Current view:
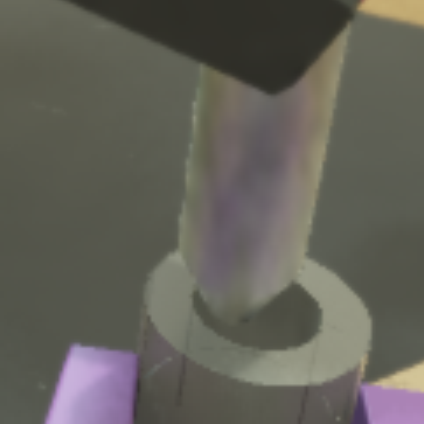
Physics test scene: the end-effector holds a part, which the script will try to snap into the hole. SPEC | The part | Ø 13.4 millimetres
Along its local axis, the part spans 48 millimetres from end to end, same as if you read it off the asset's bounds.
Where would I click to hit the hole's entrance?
[257, 306]
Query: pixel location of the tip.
[231, 307]
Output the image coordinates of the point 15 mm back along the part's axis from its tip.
[248, 196]
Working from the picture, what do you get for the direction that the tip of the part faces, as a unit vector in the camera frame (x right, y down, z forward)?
[-0.06, 0.89, 0.45]
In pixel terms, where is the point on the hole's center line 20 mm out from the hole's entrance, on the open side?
[285, 149]
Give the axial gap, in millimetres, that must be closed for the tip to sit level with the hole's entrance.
0 mm
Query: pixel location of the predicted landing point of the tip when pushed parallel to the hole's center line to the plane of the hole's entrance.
[230, 310]
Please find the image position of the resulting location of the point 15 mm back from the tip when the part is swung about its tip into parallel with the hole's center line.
[251, 191]
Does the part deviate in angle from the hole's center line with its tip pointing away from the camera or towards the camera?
away
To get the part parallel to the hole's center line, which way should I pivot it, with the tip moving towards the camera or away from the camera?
towards
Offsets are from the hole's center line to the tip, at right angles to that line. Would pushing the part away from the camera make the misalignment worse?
No
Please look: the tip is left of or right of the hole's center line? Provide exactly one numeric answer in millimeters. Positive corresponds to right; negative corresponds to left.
-3
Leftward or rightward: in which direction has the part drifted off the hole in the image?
Leftward
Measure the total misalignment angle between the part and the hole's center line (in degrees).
4
